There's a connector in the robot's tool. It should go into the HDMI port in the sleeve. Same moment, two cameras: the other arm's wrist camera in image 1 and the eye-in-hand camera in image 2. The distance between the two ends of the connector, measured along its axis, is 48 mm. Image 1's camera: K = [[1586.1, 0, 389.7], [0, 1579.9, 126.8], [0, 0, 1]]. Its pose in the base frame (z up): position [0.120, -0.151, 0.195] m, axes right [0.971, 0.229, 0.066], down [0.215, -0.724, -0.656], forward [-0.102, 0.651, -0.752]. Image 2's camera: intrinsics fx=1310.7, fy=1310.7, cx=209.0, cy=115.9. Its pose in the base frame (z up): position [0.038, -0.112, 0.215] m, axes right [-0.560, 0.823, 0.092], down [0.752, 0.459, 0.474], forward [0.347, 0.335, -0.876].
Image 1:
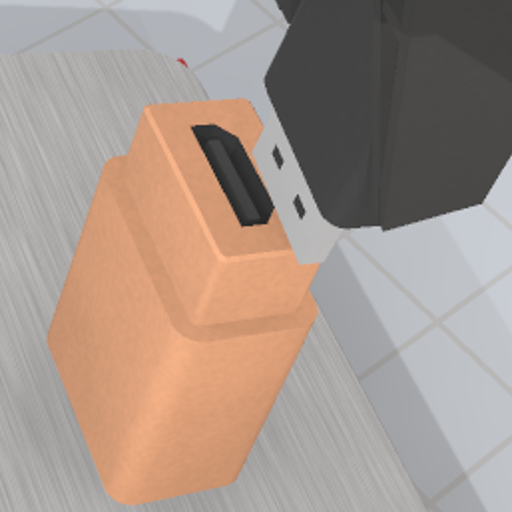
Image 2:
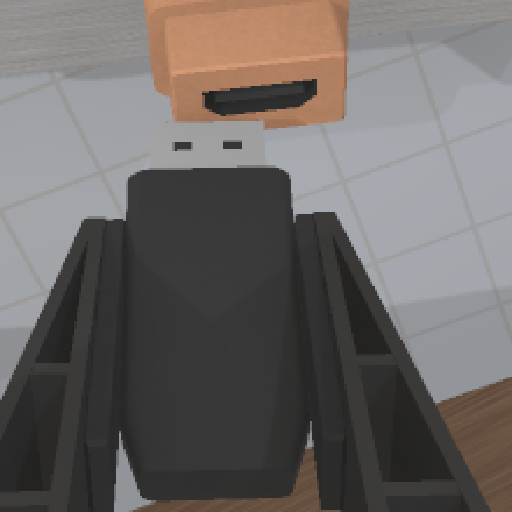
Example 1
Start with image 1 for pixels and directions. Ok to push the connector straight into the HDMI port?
No. Swing the connector's back end 3° left and 4° farther from the camera, pivoting on its tip. Shift the connector 6.7 mm left and 3.6 mm farther from the camera. Then push it straight in.
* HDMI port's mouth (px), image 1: (235, 173)
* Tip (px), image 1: (294, 207)
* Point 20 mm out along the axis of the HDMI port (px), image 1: (296, 25)
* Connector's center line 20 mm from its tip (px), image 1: (368, 72)
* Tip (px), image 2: (207, 132)
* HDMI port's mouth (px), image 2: (260, 98)
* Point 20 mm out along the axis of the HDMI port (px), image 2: (284, 222)
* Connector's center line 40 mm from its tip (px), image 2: (214, 413)
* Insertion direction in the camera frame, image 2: [-0.11, -0.72, 0.68]
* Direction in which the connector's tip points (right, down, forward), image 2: [-0.02, -0.73, 0.69]
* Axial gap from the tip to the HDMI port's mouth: 2.0 mm
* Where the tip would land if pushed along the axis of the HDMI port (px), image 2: (205, 120)
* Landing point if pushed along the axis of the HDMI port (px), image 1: (287, 220)
